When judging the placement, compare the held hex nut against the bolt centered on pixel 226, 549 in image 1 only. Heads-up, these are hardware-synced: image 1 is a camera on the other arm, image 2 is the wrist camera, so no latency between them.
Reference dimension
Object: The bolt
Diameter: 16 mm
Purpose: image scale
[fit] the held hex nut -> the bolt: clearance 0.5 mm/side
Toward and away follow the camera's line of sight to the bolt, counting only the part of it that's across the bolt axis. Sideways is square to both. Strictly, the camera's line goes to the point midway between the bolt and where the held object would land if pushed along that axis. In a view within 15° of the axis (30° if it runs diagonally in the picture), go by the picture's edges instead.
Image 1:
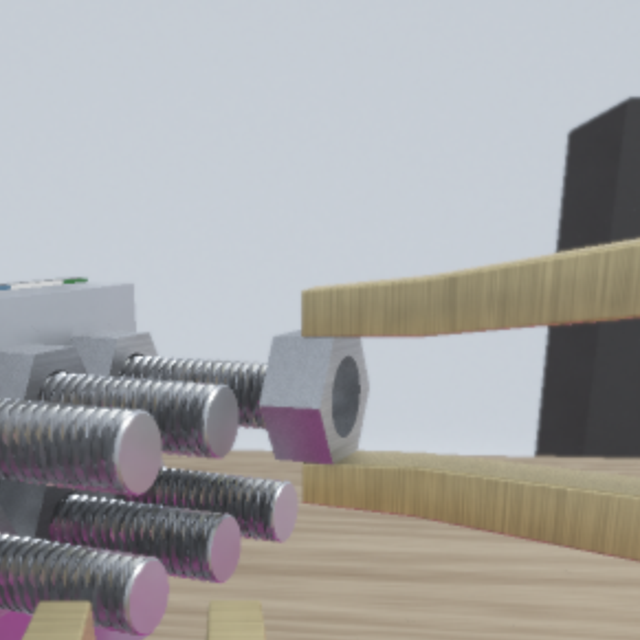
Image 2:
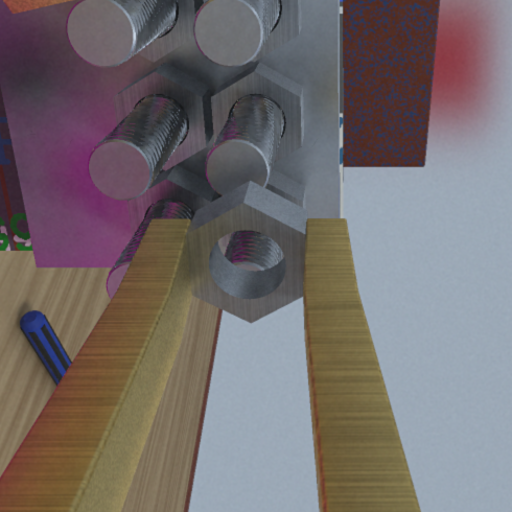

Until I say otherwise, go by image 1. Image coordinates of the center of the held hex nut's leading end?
(287, 394)
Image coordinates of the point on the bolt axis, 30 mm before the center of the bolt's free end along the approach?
(353, 568)
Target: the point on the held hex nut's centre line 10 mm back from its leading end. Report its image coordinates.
(330, 396)
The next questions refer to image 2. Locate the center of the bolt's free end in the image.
(119, 171)
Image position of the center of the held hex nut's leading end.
(253, 239)
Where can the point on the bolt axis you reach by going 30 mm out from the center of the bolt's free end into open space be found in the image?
(77, 221)
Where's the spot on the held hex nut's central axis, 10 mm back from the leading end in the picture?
(249, 258)
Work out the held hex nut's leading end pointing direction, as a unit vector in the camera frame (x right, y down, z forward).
[0.00, -0.42, 0.91]
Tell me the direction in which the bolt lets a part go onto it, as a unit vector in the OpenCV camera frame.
[0.02, -0.42, 0.91]
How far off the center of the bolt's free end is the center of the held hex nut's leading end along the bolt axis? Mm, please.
8.6 mm
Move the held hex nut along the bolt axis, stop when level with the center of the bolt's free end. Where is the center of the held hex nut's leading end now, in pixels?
(257, 224)
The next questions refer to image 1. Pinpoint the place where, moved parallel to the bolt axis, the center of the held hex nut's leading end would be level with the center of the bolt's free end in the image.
(252, 391)
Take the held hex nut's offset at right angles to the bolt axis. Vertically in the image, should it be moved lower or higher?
Lower
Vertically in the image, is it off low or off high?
High
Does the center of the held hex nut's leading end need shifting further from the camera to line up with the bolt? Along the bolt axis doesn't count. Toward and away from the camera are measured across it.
no
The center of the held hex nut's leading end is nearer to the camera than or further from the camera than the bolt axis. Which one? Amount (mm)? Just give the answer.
further, 4.7 mm
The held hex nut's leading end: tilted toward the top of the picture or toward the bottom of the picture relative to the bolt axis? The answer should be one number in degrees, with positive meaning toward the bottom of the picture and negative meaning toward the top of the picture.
1
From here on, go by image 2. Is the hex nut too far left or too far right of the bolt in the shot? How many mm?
Right, 35.0 mm
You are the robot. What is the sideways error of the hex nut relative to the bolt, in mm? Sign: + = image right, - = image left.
+35.0 mm
